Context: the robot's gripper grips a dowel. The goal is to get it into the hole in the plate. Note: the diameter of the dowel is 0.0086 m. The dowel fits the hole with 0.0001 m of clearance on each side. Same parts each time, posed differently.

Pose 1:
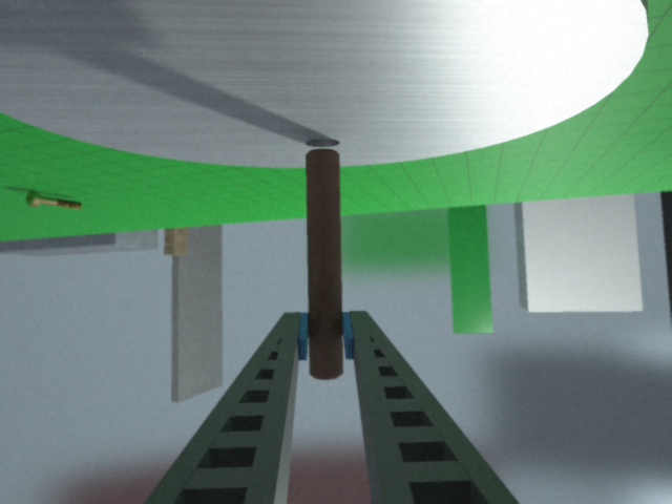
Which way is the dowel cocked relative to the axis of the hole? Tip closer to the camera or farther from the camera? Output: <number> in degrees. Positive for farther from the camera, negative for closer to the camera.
0
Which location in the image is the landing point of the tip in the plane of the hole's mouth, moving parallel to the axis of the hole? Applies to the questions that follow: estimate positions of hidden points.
(322, 143)

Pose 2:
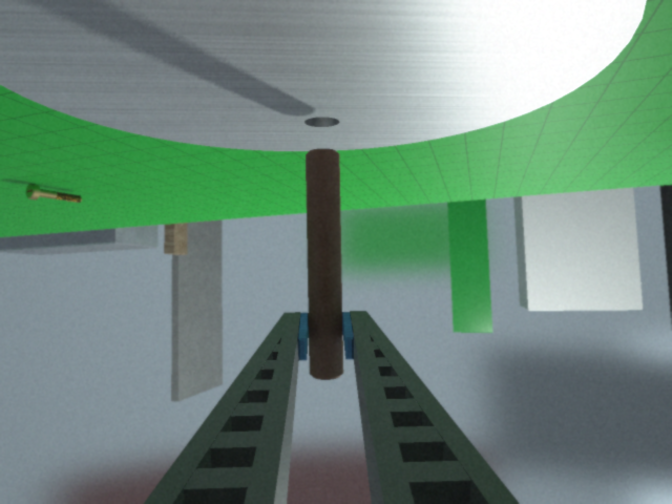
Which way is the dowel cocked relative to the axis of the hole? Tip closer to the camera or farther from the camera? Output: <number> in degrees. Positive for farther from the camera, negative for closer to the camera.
0
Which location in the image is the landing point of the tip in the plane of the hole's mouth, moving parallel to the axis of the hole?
(321, 122)
